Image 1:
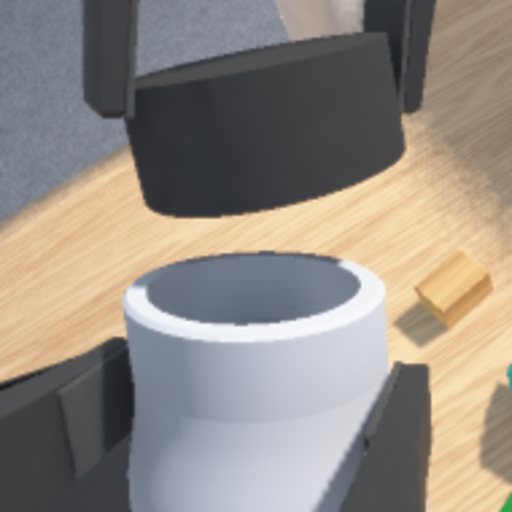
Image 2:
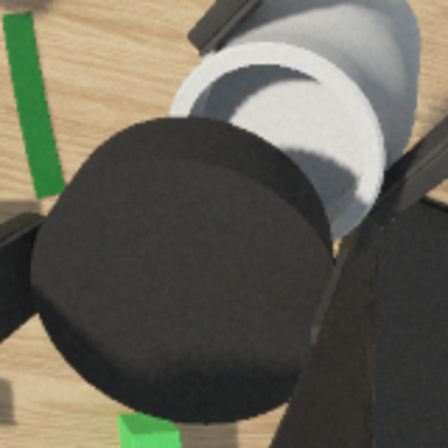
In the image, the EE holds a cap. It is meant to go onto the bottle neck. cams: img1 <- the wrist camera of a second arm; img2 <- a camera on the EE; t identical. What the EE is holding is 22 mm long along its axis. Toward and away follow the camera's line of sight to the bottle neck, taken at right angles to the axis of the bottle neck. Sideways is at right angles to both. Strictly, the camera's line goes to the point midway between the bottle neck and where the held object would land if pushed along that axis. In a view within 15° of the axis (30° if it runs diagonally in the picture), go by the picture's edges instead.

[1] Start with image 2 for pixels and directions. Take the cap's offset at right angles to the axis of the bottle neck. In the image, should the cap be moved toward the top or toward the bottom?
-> Top

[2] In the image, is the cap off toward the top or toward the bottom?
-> Bottom

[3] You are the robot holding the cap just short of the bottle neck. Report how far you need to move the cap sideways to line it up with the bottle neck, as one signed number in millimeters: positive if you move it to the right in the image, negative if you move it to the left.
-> +12.4 mm

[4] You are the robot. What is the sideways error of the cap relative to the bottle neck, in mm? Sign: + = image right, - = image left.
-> -12.4 mm

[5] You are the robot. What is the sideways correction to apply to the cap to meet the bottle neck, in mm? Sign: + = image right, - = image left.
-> +12.4 mm

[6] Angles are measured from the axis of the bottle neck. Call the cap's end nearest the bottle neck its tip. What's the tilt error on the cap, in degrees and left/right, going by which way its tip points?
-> 11° left

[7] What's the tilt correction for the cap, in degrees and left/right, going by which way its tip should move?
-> 11° right
